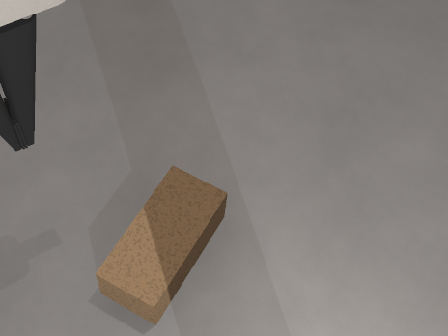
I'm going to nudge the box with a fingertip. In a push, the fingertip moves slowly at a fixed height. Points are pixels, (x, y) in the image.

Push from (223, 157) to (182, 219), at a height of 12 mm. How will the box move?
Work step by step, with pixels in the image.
In the image, it goes mostly down.
The center of mass is at (164, 243).
The push's line passes through the center of mass.
Pushing down, through the center of mass, slides it with almost no turn.
Answer: It slides along with almost no turn.
